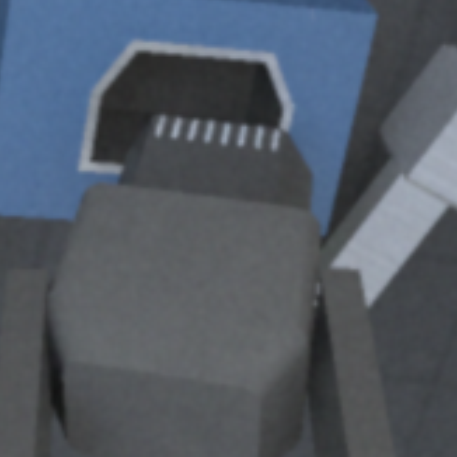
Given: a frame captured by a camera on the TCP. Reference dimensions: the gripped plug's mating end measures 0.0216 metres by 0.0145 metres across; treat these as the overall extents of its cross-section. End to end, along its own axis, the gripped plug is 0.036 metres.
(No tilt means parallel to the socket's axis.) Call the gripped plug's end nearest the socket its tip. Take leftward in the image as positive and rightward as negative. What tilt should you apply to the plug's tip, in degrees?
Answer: 20.9°

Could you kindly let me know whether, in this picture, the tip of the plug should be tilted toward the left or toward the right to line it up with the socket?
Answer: The tip should be tilted toward the left.

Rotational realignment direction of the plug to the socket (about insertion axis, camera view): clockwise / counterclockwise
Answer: clockwise

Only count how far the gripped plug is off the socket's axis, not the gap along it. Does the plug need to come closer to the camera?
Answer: Yes.

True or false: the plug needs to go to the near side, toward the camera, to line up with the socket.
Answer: True

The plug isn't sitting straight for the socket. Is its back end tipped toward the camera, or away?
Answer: Away

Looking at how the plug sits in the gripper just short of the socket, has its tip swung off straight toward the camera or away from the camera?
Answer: Its tip has swung 1.9° toward the camera.

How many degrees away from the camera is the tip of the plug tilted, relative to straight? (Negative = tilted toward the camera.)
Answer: -1.9°

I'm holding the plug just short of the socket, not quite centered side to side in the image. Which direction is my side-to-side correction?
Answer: Leftward.

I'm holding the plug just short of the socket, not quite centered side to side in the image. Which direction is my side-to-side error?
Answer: Rightward.
